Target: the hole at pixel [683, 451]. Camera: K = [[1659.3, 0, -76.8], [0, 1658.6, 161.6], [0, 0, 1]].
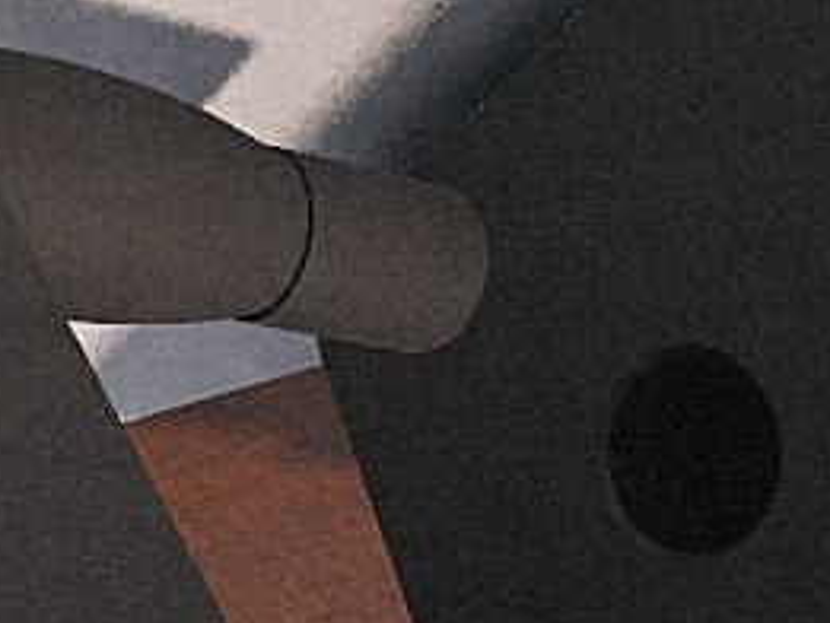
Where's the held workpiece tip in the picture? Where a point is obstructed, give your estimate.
(428, 270)
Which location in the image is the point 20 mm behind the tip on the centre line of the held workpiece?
(209, 223)
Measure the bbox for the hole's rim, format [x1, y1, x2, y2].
[602, 353, 772, 553]
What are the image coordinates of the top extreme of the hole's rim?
(696, 353)
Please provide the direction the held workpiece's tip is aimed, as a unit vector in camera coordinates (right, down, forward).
[0.89, 0.19, 0.41]
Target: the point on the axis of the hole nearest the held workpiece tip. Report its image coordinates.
(519, 429)
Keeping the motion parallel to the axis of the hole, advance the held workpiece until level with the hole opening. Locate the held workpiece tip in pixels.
(584, 299)
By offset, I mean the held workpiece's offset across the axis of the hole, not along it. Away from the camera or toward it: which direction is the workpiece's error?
Away from the camera.
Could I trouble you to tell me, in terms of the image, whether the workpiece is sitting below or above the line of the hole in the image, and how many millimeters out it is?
Above, 10 mm
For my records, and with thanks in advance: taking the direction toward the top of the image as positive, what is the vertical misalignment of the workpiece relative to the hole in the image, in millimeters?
+10 mm
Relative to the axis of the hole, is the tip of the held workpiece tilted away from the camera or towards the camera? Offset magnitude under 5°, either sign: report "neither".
neither
